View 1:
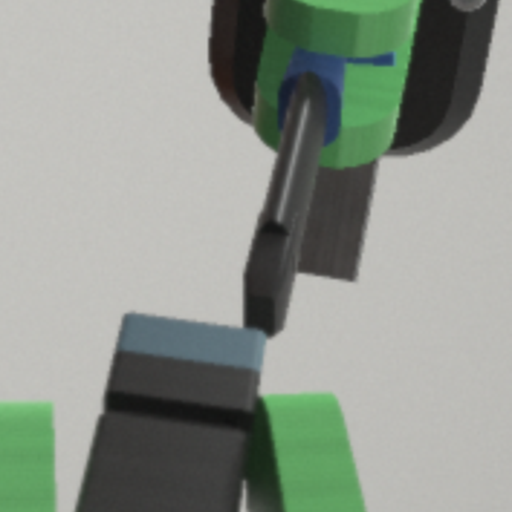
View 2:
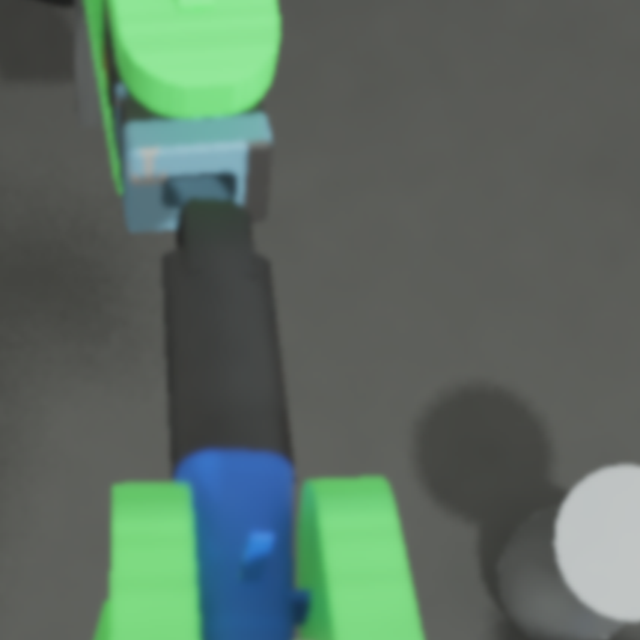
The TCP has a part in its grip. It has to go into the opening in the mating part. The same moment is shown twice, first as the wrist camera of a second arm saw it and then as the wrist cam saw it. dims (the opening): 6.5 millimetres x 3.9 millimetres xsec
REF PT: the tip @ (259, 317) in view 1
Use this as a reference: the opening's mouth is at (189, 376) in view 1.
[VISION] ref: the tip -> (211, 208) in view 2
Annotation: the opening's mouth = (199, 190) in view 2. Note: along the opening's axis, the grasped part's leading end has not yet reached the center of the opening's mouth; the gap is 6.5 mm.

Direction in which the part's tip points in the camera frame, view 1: [-0.28, 0.48, -0.83]
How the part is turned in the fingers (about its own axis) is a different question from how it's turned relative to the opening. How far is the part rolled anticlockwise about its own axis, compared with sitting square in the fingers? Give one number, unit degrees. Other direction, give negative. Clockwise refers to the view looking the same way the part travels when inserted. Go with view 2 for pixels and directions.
-6
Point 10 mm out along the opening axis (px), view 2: (217, 277)
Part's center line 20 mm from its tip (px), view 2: (227, 397)
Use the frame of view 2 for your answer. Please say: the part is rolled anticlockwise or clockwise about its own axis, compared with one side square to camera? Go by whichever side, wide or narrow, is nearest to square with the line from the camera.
Clockwise
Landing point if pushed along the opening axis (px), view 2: (200, 153)
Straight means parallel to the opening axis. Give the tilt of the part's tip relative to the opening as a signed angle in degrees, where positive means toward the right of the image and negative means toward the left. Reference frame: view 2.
+5°
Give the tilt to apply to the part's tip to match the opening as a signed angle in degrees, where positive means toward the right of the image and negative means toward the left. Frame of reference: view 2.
-5°
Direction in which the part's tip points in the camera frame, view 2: [-0.02, -0.58, 0.81]
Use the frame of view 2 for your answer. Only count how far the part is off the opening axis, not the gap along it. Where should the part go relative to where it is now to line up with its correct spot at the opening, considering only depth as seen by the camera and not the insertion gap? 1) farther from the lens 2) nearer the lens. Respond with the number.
1
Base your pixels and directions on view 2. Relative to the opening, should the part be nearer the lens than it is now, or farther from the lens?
Farther
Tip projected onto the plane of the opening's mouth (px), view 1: (249, 385)
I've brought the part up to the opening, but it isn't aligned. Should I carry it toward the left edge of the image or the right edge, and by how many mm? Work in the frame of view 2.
The left edge, 1 mm
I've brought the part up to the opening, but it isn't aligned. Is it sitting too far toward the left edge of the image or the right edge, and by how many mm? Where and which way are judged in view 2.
The right edge, 1 mm
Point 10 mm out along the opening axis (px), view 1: (208, 273)
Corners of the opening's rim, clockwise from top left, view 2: (161, 176), (239, 170), (236, 204), (161, 209)
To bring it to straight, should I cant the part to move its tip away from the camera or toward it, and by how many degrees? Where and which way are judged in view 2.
Tip toward the camera, 5°
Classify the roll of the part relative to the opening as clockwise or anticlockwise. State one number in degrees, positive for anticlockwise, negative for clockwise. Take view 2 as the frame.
-6
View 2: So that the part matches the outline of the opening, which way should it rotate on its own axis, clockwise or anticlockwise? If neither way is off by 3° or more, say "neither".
Anticlockwise
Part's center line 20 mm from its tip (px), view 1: (298, 158)
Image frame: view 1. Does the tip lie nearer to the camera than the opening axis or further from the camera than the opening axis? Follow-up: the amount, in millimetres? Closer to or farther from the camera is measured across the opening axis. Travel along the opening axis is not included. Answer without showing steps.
0 mm
